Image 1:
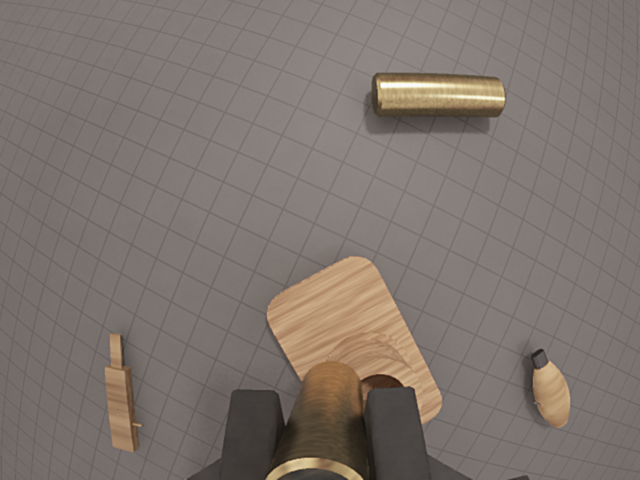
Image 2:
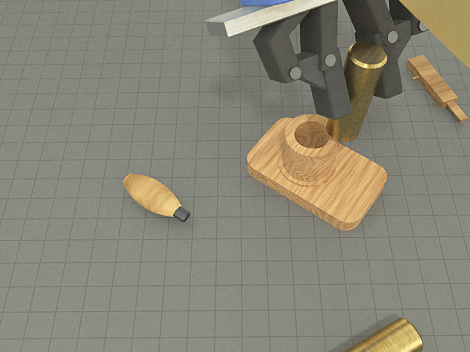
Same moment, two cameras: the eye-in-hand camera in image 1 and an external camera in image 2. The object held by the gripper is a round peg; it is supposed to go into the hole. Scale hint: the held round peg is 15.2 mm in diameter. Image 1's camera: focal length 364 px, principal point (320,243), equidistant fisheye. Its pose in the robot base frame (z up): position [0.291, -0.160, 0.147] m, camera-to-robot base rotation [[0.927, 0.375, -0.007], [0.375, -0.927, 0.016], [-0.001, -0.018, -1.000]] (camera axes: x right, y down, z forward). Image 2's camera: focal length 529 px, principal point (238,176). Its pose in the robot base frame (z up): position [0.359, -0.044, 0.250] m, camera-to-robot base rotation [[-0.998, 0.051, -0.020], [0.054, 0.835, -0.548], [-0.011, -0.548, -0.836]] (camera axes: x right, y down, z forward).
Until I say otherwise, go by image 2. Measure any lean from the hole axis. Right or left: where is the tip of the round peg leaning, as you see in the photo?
left
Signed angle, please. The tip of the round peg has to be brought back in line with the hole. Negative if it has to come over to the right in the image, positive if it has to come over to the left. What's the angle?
-3°
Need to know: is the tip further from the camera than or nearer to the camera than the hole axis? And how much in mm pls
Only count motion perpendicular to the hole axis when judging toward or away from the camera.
further, 3.7 mm
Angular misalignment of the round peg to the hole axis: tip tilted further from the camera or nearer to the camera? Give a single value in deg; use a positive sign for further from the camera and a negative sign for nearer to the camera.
-3
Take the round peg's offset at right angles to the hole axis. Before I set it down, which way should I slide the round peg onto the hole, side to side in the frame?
Left
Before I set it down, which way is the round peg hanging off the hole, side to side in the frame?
Right
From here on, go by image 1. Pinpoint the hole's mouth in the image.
(378,401)
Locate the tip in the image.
(331,387)
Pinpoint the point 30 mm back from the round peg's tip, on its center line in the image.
(323,448)
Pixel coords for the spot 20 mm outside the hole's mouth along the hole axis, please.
(391,437)
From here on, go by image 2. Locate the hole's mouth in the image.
(311,134)
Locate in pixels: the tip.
(342,130)
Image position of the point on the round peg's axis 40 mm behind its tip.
(364,64)
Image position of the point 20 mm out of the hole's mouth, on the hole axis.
(316,105)
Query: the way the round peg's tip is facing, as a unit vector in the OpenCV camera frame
[-0.06, 0.58, 0.81]
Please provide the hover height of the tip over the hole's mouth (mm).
2.5 mm
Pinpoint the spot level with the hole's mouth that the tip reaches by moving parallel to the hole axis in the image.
(341,133)
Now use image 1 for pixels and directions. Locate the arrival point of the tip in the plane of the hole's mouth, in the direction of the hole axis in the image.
(331,384)
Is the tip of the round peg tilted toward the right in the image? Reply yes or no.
yes
